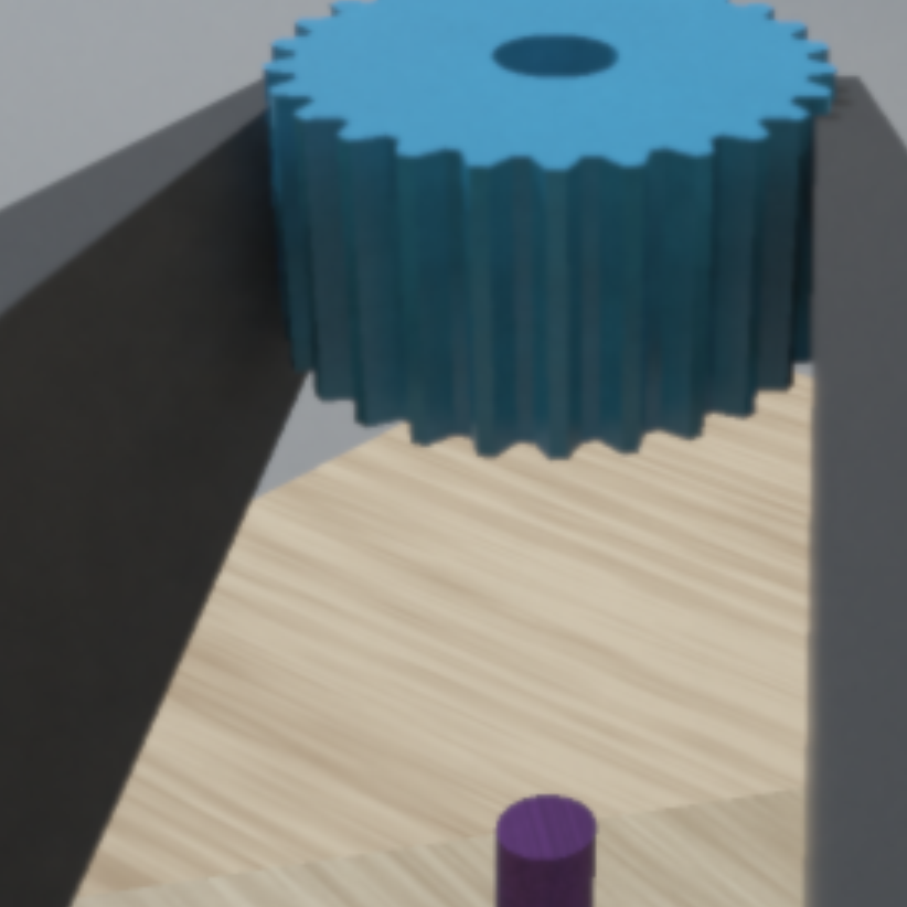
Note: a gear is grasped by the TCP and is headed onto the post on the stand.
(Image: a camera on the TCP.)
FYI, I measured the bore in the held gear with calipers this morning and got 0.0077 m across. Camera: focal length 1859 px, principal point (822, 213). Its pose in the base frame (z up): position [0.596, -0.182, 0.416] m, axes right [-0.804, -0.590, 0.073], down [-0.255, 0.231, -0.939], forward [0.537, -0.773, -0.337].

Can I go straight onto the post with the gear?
No. Tilt the gear's upper end 5 degrees away from the camera, pivoting on its bottom. Then push it straight on.

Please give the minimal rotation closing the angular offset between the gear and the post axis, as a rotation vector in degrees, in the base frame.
[5, 2, 0]

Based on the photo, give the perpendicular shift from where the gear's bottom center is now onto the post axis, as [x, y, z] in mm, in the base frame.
[-0.1, -0.1, 0.0]
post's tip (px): (546, 826)
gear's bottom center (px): (558, 317)
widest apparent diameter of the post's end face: 101 px
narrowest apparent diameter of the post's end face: 65 px
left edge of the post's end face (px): (495, 827)
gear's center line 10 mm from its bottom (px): (556, 176)
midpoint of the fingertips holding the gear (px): (572, 190)
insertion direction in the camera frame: [-0.07, 0.94, 0.34]
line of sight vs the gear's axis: 62 degrees
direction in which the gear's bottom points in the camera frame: [-0.05, 0.90, 0.42]
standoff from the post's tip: 39.9 mm
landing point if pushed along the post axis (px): (543, 826)
